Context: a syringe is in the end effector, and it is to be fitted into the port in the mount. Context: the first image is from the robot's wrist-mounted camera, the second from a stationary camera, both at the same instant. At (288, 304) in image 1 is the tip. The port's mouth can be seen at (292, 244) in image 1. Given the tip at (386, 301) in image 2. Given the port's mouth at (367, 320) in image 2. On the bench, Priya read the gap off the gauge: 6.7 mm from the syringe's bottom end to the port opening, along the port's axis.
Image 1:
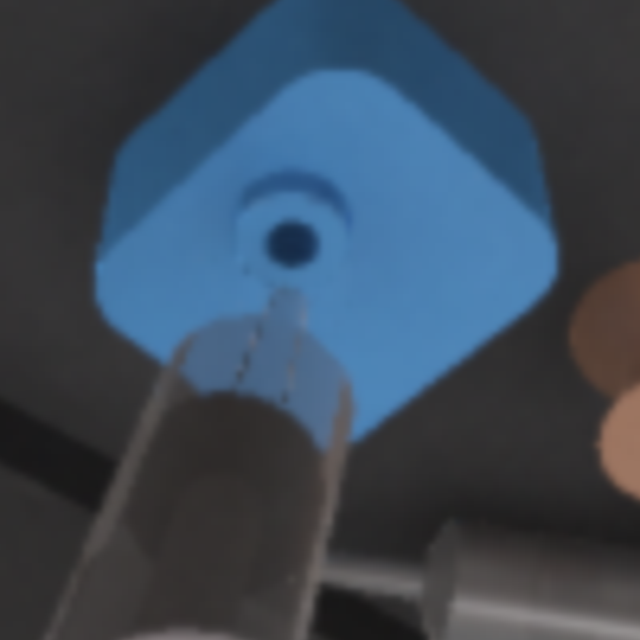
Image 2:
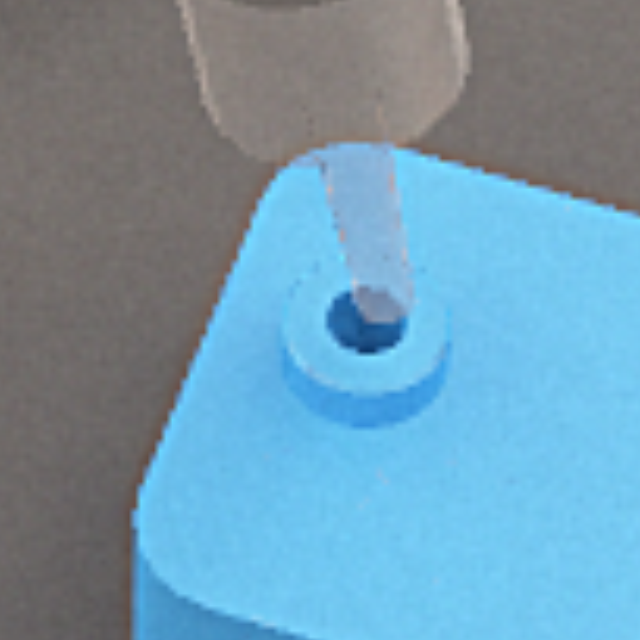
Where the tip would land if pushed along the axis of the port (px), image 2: (382, 353)
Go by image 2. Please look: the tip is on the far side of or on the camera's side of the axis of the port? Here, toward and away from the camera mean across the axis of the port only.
Camera's side
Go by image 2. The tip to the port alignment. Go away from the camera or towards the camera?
Away
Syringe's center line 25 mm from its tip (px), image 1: (253, 411)
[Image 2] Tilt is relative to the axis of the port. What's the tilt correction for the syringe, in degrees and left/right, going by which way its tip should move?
11° left
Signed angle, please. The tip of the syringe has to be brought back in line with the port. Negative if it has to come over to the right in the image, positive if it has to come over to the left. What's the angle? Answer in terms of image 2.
11°
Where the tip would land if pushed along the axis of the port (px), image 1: (289, 268)
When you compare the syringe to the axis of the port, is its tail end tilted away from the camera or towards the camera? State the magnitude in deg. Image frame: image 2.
7 degrees away
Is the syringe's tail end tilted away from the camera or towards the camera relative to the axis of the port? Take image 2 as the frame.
Away
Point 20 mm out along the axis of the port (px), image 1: (289, 358)
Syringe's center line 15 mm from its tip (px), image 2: (354, 157)
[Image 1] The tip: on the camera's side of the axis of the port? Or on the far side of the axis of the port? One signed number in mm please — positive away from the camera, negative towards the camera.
3.0
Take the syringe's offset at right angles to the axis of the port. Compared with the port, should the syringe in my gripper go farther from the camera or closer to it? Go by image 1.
It should go closer to the camera.
